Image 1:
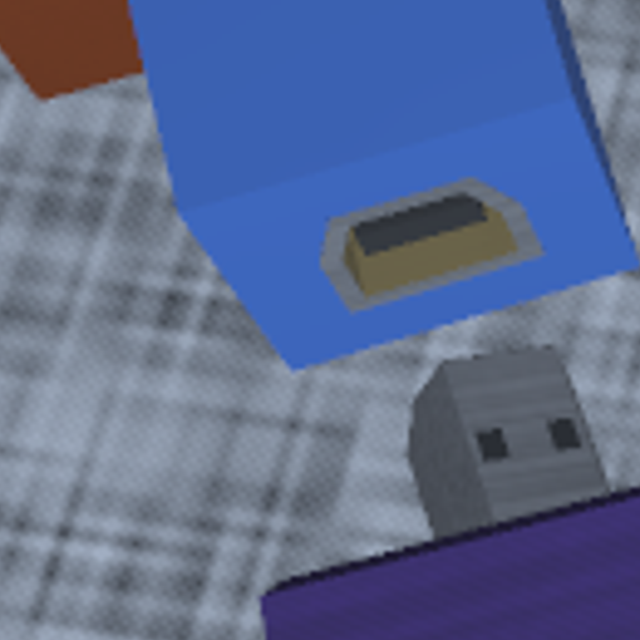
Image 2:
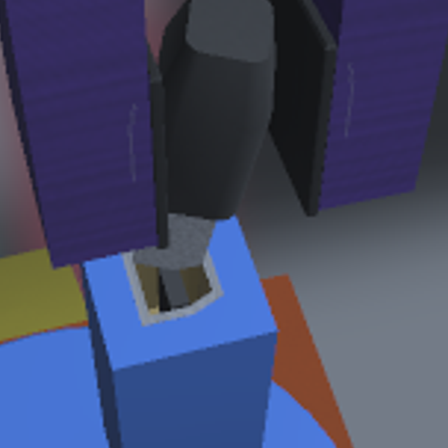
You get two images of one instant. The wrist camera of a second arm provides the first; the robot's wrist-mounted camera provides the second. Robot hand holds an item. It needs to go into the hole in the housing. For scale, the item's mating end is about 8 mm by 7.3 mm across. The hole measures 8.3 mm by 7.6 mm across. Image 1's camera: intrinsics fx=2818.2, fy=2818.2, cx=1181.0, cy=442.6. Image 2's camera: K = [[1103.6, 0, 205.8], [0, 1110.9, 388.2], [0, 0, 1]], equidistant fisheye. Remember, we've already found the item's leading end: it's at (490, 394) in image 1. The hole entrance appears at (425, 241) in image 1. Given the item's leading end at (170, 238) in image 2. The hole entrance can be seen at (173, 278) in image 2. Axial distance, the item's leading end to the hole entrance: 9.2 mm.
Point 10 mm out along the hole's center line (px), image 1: (471, 411)
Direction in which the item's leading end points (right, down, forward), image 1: [-0.38, -0.78, 0.49]
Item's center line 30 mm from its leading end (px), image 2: (225, 39)
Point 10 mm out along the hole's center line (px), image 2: (172, 225)
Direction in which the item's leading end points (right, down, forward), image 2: [-0.18, 0.45, 0.88]
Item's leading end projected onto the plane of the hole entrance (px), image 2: (171, 286)
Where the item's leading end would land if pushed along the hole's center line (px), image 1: (447, 239)

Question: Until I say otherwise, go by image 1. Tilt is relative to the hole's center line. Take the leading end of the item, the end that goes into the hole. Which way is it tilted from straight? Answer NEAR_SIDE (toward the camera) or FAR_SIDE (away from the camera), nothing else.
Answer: FAR_SIDE

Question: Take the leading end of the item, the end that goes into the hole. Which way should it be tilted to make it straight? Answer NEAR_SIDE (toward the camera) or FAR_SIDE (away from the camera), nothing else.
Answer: NEAR_SIDE

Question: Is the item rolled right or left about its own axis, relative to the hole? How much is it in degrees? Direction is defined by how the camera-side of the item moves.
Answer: Right, 21°

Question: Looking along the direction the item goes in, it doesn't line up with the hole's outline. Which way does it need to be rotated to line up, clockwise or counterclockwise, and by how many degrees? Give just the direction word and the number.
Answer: counterclockwise 21

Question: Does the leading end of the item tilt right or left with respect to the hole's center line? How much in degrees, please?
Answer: Left, 3°

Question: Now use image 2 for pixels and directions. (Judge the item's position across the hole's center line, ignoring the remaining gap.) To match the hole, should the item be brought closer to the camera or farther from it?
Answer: Farther
